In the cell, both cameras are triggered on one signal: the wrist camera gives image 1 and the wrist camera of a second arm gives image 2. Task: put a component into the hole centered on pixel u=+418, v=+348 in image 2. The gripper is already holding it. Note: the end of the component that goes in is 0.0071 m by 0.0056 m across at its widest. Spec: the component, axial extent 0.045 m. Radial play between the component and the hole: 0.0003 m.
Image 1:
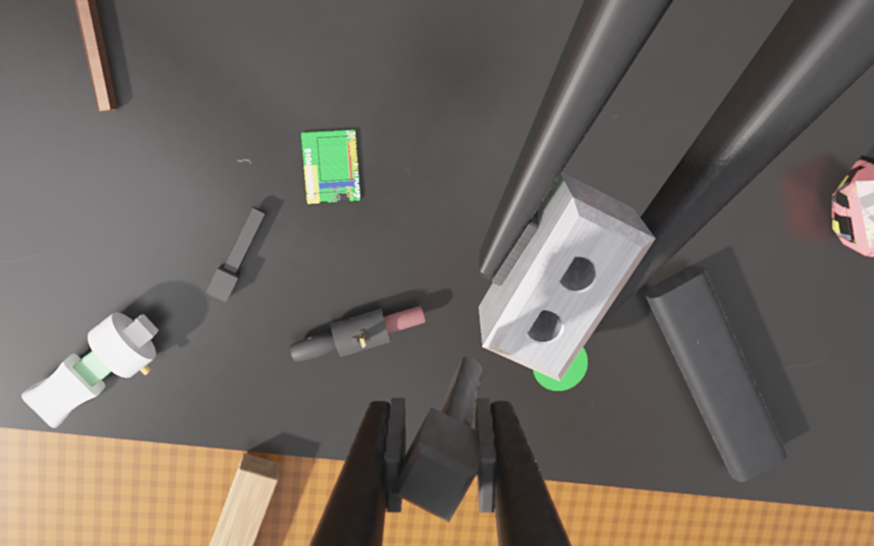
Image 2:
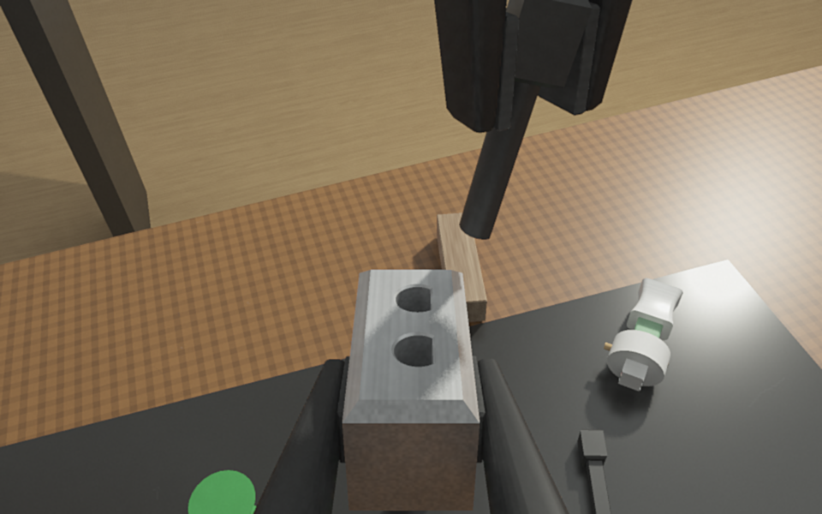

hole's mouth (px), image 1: (577, 274)
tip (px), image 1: (465, 372)
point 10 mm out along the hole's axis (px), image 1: (586, 296)
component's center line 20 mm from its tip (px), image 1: (453, 414)
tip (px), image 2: (477, 228)
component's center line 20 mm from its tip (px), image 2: (507, 133)
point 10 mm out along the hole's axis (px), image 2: (418, 297)
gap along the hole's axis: 5.6 mm
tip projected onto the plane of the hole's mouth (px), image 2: (476, 253)
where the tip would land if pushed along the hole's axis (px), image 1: (465, 358)
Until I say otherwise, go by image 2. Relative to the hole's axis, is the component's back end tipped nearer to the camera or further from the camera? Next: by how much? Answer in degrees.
4° nearer
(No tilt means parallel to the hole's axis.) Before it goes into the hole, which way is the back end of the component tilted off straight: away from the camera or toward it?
The back end is tilted 4° toward the camera.
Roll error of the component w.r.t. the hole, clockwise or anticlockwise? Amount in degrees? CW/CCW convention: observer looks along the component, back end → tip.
1° anticlockwise
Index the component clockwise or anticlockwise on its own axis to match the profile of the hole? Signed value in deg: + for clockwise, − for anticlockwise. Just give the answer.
1
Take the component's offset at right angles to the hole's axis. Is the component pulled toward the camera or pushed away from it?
pushed
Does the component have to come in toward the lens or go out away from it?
in
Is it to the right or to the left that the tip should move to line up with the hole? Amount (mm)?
9.4 mm left
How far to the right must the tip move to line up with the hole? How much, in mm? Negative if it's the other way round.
-9.4
